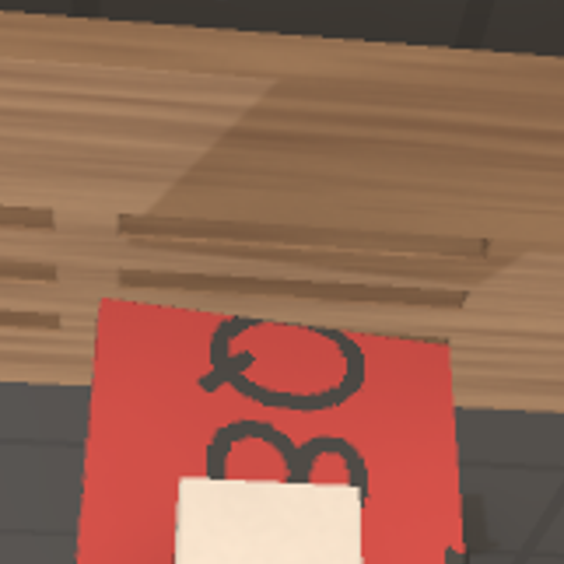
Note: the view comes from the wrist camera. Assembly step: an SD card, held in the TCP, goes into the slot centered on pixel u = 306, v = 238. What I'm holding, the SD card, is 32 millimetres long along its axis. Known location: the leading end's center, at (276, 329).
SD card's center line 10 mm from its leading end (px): (275, 451)
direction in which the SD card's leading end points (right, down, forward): [-0.01, -0.82, 0.57]
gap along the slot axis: 3.9 mm
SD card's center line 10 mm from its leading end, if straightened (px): (273, 463)
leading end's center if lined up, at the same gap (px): (305, 289)
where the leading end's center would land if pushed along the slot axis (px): (276, 279)
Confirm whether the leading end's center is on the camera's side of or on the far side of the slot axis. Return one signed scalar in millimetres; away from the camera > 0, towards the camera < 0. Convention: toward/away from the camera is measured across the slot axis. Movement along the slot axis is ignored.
+5.3
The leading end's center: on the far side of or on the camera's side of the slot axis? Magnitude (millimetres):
far side, 5.3 mm
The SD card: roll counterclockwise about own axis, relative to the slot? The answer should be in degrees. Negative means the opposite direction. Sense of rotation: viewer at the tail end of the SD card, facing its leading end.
-7
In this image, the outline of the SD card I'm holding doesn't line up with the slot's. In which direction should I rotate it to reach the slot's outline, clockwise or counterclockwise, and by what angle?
Counterclockwise, 7°.
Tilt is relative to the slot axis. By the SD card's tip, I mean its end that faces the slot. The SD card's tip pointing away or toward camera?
away
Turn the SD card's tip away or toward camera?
toward
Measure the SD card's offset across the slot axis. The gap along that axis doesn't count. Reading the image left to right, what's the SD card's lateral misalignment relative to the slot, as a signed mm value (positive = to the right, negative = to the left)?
-1.9 mm
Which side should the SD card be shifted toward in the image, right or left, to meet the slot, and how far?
Right, 1.9 mm
